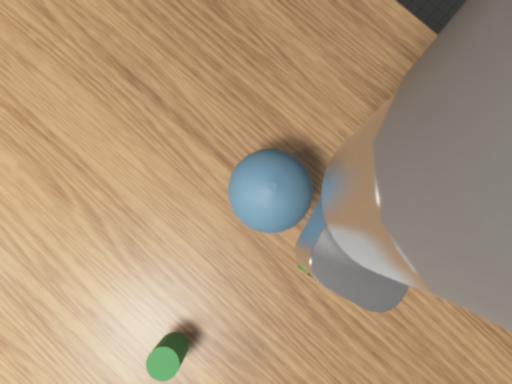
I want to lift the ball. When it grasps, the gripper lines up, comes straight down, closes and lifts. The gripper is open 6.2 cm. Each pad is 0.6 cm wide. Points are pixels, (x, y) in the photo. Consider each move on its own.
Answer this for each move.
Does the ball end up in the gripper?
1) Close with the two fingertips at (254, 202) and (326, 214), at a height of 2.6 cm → No
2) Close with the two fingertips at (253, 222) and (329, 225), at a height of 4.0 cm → No
